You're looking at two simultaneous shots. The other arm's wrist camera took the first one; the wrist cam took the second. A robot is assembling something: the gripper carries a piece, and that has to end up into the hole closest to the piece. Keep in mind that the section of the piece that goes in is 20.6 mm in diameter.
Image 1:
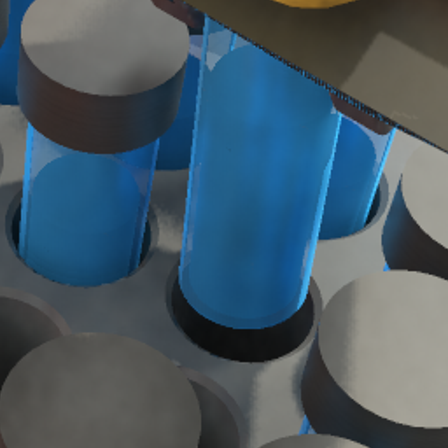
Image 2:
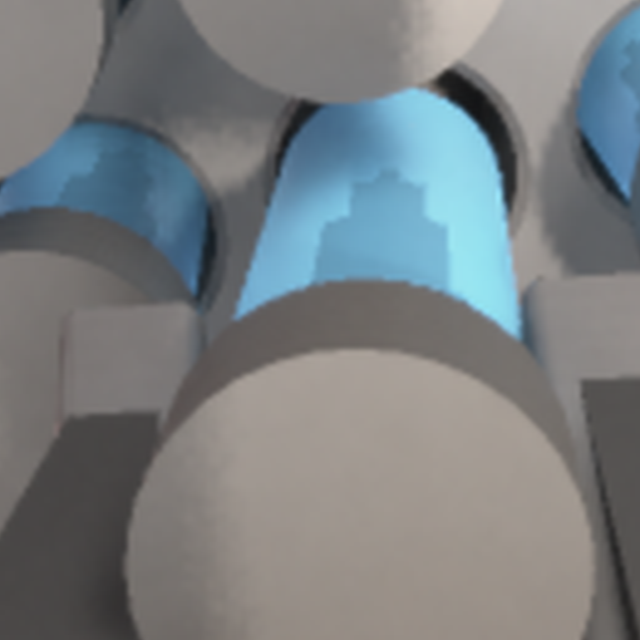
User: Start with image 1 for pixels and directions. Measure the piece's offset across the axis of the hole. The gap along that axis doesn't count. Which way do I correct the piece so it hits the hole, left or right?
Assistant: right
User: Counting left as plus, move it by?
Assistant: -1 mm
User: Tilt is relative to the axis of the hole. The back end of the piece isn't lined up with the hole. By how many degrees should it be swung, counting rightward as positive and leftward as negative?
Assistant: +4°
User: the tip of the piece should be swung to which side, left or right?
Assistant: left
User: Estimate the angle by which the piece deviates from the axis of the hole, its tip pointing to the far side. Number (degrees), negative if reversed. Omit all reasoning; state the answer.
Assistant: -2
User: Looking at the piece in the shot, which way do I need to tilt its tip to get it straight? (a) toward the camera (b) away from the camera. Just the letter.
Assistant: b
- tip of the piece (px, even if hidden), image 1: (242, 283)
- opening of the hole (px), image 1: (244, 299)
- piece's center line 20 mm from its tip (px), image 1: (255, 196)
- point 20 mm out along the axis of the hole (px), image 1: (264, 219)
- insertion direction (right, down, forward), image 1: [-0.06, 0.60, 0.80]
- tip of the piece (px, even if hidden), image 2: (390, 191)
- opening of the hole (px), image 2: (396, 179)
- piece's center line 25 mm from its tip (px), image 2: (383, 272)
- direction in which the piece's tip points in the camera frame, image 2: [0.03, -0.20, 0.98]
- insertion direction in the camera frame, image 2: [-0.05, -0.19, 0.98]
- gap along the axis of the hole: 4 mm
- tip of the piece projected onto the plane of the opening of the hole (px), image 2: (388, 181)
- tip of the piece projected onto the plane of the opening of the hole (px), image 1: (239, 297)
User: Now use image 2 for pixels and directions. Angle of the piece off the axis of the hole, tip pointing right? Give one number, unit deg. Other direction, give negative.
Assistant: 4
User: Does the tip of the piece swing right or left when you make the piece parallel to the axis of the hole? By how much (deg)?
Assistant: 4° left
